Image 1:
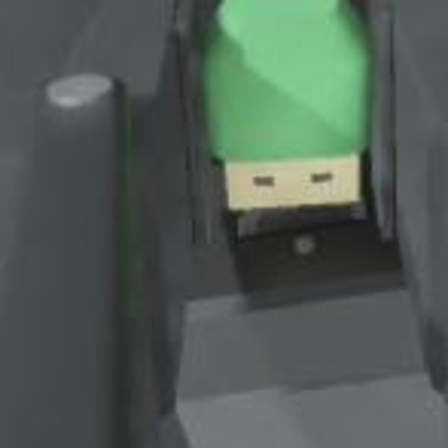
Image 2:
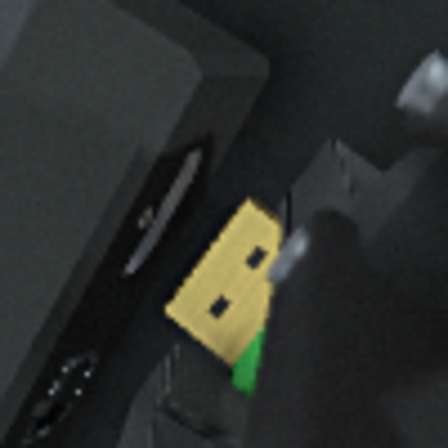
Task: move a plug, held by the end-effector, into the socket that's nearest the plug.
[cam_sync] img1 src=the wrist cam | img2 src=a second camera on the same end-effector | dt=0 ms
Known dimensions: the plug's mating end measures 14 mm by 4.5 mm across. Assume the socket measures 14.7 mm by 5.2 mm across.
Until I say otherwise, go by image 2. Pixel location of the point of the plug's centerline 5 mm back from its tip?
[250, 284]
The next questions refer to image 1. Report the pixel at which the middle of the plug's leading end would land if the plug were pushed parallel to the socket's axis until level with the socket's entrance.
[302, 232]
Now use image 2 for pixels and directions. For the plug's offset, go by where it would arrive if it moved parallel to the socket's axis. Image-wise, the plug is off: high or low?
Low
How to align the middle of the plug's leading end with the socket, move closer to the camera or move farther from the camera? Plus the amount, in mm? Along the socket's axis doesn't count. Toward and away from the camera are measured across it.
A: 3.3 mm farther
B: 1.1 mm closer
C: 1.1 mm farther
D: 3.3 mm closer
A
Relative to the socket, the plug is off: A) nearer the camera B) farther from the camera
A
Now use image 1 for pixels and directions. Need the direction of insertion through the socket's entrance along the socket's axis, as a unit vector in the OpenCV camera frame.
[0.07, 0.75, 0.65]
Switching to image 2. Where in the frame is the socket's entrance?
[164, 212]
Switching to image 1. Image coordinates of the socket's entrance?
[302, 210]
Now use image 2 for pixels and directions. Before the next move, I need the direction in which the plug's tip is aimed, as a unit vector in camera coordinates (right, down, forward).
[-0.78, -0.63, -0.01]
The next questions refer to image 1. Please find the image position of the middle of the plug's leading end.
[293, 191]
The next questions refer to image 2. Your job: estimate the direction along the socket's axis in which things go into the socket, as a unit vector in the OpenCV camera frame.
[-0.85, -0.53, 0.01]
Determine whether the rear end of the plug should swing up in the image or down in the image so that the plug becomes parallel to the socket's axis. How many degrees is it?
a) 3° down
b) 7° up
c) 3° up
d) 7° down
b
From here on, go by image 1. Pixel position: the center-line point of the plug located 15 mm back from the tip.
[288, 90]
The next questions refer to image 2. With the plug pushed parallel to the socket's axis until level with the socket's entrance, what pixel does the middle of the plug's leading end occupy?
[152, 215]
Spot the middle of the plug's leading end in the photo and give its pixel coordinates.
[211, 252]
